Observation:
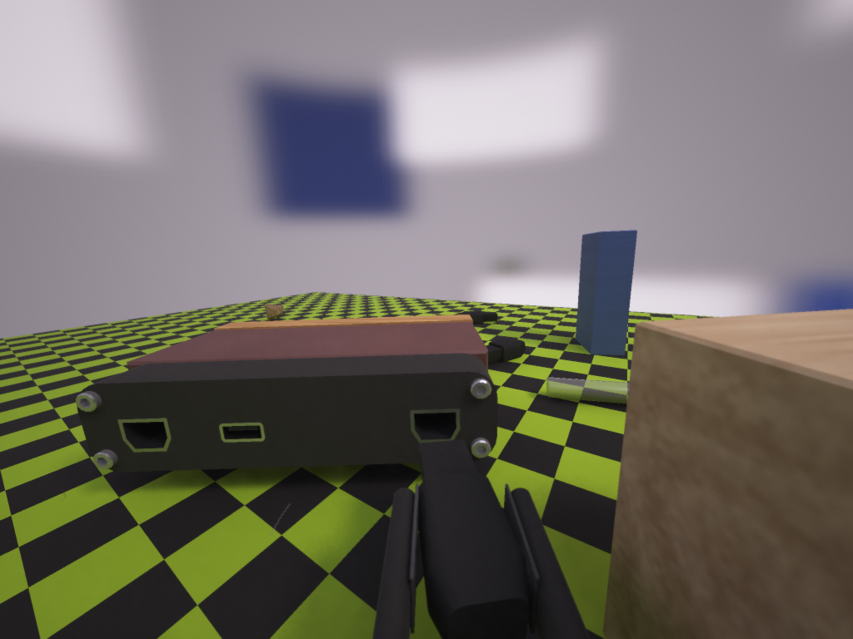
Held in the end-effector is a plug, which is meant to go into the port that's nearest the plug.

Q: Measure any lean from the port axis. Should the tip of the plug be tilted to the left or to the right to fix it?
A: The tip should be tilted to the right.

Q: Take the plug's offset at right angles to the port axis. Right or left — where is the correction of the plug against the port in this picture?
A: Left

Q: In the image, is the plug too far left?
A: No

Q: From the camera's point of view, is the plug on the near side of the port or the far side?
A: The far side.
